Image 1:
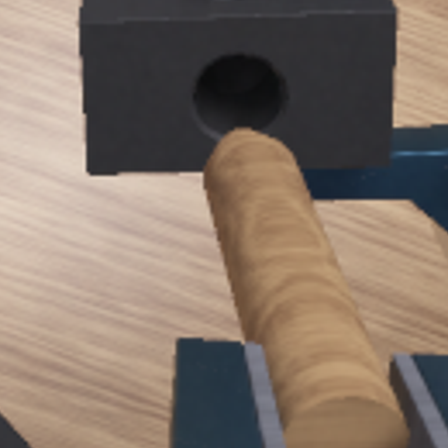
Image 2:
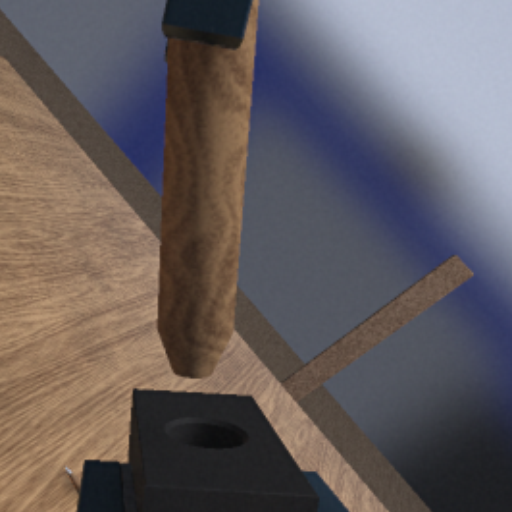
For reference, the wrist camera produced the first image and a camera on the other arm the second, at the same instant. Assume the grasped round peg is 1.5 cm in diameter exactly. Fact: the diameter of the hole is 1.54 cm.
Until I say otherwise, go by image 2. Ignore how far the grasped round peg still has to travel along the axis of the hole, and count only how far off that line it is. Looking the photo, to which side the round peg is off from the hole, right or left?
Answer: Left
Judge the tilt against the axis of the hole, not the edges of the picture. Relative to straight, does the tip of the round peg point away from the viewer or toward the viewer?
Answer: away
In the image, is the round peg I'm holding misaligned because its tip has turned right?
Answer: Yes
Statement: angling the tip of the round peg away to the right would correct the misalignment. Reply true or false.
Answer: false
